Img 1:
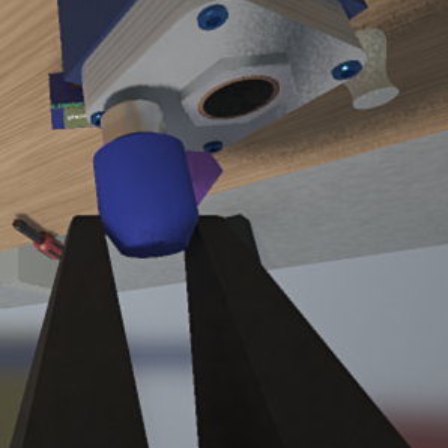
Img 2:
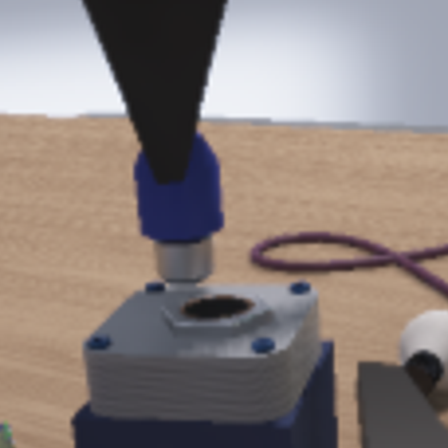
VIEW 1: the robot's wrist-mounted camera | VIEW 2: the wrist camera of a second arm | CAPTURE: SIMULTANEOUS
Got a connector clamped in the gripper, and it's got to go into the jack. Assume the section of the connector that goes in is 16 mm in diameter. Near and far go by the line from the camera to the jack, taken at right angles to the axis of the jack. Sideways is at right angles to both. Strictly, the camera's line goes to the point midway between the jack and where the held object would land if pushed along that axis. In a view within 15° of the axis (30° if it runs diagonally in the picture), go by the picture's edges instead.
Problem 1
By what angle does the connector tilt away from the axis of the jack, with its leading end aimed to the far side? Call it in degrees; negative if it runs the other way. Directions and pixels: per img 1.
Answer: 0
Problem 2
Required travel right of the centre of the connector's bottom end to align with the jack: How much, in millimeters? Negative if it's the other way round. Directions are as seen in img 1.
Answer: 25.8
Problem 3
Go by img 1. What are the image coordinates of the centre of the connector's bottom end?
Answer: x=129, y=110
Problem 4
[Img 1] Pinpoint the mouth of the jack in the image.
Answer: x=237, y=99
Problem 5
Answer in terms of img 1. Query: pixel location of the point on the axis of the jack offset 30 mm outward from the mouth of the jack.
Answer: x=269, y=206
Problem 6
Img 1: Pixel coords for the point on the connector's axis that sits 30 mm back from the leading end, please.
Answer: x=146, y=214
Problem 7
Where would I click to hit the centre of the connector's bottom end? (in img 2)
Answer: x=186, y=279
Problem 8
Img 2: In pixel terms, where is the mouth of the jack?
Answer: x=216, y=307
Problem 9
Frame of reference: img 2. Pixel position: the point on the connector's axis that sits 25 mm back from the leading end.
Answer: x=178, y=188
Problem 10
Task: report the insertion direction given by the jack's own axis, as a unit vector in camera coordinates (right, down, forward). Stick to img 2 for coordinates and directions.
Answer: [0.08, 0.93, 0.35]
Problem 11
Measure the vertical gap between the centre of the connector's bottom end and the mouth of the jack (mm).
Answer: 0.2 mm
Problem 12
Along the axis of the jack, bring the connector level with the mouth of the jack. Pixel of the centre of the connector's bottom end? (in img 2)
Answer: x=186, y=279
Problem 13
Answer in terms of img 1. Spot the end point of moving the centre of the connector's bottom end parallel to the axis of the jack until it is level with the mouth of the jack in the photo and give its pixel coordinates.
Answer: x=129, y=110
